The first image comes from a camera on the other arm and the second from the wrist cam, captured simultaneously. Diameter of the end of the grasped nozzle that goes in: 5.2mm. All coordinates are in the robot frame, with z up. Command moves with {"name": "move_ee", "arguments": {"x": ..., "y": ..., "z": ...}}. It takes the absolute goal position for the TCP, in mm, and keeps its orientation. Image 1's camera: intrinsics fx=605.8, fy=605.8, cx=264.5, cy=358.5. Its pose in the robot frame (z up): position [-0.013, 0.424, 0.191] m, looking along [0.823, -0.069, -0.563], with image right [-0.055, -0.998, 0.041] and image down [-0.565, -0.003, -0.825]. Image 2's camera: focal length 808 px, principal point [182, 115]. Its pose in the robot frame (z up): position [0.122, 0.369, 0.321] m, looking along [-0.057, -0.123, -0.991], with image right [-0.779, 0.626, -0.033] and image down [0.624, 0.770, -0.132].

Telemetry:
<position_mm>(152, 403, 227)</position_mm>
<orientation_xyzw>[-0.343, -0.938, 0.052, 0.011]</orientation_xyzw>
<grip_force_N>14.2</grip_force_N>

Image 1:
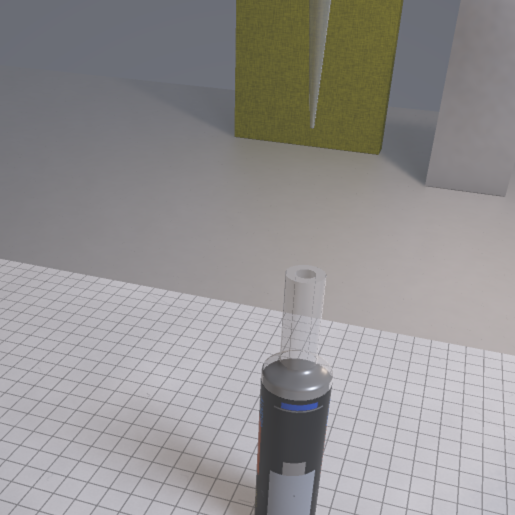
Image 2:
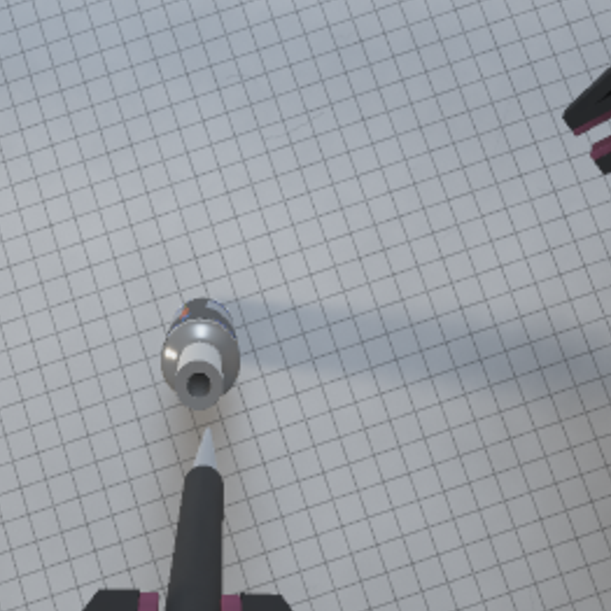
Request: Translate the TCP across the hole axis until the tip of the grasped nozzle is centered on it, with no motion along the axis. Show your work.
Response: Now at (152, 403, 227)
Move by (2, -2, 0)
x: 152 + 2 = 154
y: 403 - 2 = 401
z: 227 + 0 = 227
Answer: {"name": "move_ee", "arguments": {"x": 154, "y": 401, "z": 227}}
